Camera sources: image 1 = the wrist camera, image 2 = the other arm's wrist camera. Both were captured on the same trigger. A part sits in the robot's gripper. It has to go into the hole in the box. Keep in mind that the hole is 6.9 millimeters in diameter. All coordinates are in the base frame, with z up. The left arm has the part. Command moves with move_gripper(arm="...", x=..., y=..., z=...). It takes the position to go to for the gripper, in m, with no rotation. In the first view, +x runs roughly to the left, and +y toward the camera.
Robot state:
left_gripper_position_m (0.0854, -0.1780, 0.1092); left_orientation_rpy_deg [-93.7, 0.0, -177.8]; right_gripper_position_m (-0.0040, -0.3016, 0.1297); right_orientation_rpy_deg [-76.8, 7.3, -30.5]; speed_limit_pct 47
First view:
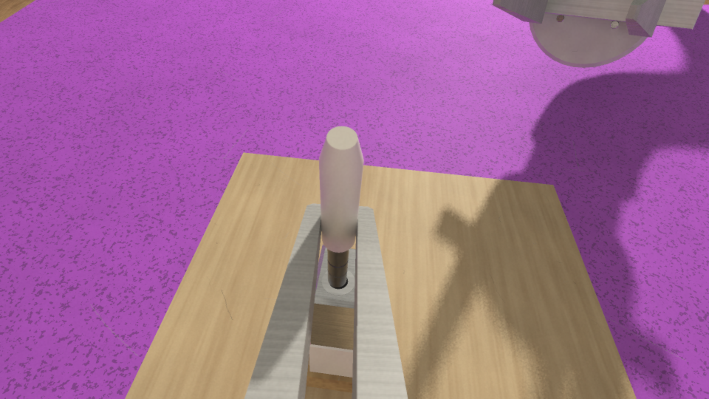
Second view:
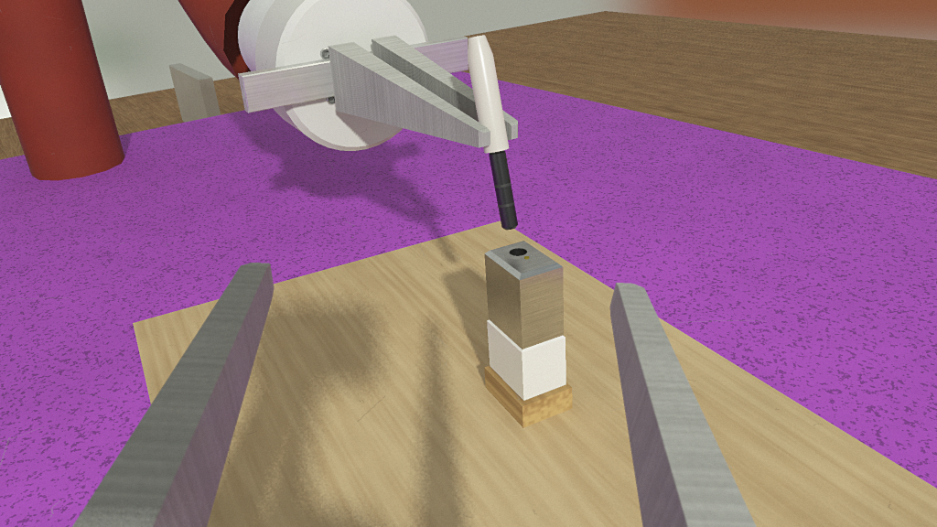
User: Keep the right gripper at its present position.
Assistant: move_gripper(arm="right", x=-0.0040, y=-0.3016, z=0.1297)
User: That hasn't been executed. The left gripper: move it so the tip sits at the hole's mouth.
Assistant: move_gripper(arm="left", x=0.0852, y=-0.1832, z=0.1012)
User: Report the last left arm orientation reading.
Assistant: [-93.7, 0.0, -177.8]
